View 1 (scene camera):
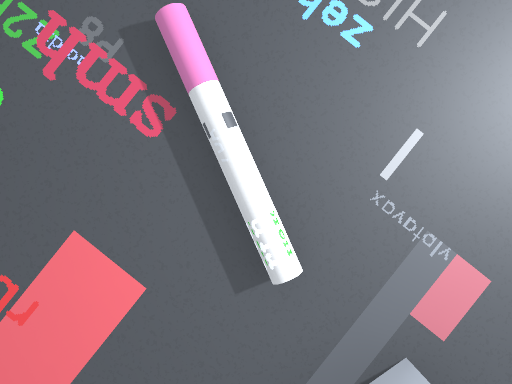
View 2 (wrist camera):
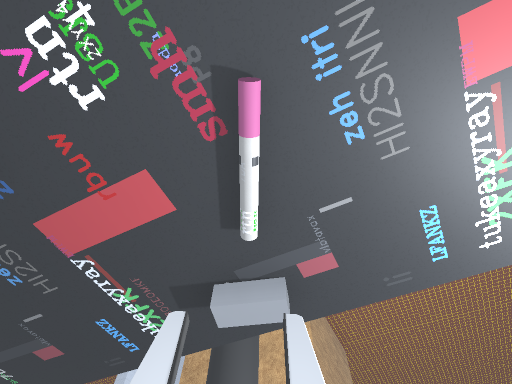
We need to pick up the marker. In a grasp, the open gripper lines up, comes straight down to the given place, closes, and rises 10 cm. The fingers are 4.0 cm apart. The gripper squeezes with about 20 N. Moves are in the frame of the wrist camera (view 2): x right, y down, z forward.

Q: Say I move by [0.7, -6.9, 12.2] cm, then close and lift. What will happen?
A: It's held firmly, and lifts cleanly.

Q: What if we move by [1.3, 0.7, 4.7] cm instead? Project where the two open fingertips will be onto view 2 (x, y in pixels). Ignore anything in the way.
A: [229, 293] and [298, 295]

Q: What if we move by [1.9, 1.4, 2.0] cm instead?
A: [237, 326] and [318, 328]
